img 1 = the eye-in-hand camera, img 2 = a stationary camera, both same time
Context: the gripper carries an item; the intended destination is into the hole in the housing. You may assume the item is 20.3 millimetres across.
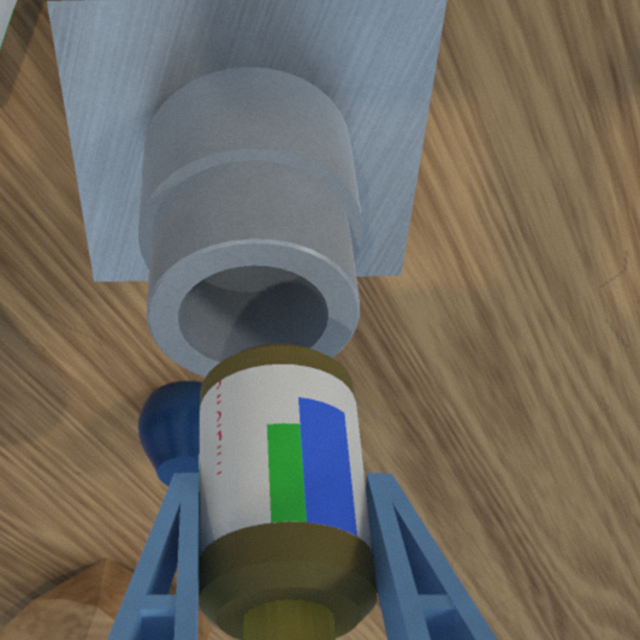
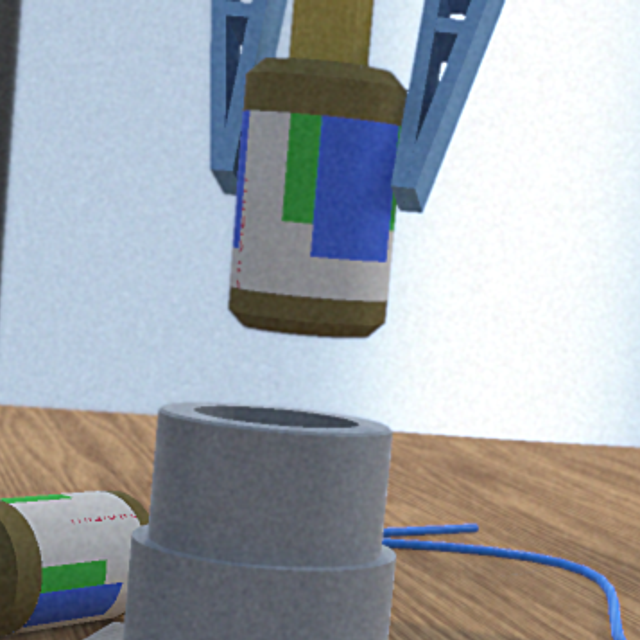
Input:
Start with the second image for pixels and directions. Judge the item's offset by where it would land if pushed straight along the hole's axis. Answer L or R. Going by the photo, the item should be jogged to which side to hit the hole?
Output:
L

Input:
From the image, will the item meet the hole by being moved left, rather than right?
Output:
Yes

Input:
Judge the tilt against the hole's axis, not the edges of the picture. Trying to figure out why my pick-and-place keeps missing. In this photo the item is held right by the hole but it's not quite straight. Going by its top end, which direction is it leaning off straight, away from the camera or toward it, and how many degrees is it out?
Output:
Toward the camera, 2°

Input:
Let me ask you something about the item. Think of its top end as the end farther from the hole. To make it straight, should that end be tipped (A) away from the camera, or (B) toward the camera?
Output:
A

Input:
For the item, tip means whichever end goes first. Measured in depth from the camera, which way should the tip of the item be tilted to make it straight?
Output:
Toward the camera

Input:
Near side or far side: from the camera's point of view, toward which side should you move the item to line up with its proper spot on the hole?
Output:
Far side
